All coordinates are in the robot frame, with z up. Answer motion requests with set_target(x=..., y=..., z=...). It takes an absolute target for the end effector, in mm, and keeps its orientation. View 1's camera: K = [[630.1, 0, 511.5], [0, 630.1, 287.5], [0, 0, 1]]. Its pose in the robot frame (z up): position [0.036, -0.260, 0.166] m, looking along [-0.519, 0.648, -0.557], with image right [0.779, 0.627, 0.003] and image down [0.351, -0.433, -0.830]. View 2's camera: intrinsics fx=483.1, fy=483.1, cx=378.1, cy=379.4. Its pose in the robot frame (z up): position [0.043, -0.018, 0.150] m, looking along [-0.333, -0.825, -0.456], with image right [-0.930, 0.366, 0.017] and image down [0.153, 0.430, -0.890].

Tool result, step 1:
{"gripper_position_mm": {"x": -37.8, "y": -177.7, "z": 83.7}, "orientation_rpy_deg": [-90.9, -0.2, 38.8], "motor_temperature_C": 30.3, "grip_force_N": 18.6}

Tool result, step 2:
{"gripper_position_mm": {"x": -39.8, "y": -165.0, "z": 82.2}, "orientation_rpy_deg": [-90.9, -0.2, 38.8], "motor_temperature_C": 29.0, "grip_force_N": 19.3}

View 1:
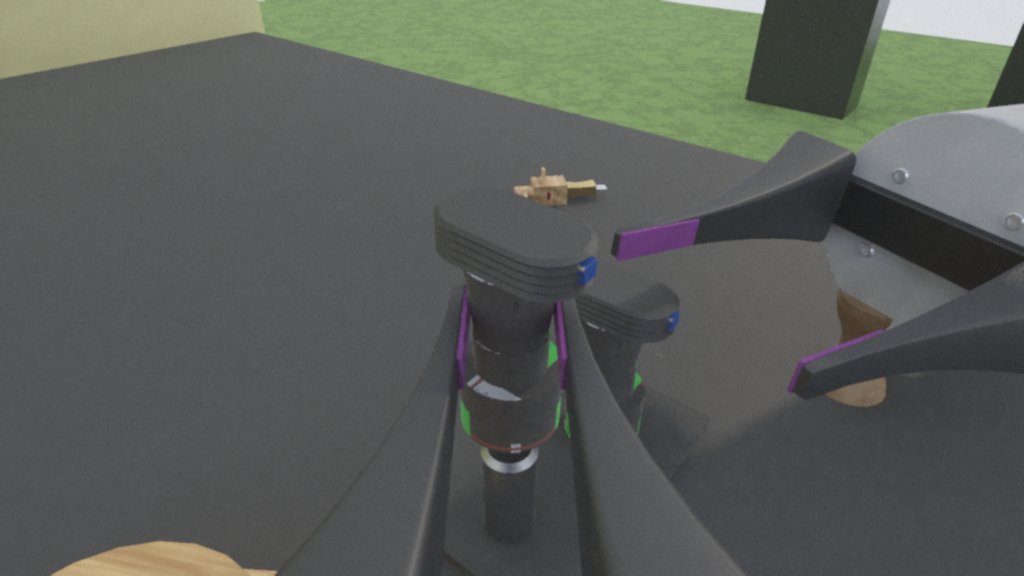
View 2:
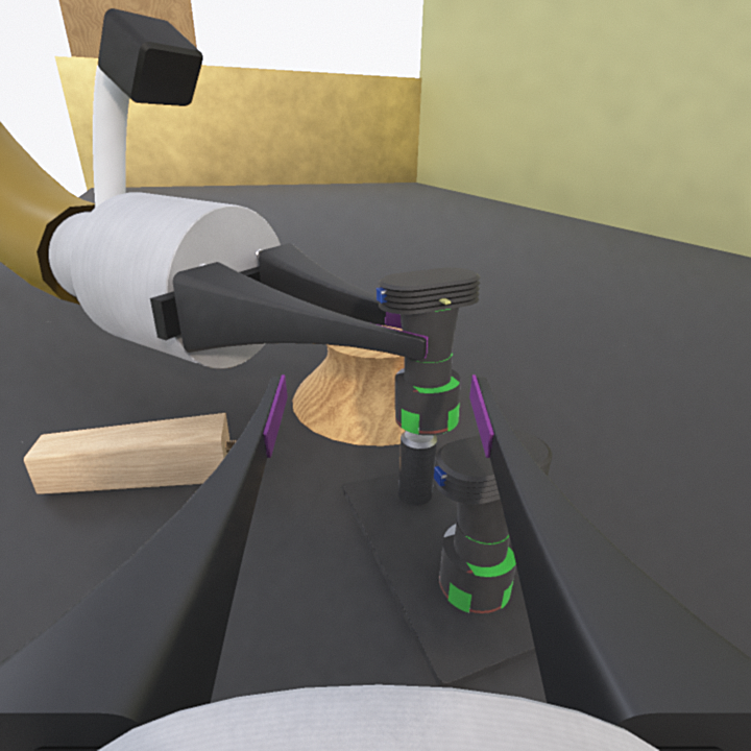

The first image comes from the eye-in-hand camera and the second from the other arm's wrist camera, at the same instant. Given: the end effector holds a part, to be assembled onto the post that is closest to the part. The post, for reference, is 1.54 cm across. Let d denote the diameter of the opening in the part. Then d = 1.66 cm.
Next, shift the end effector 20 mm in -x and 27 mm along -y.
set_target(x=-59.8, y=-192.0, z=82.2)

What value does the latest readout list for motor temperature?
29.0 C
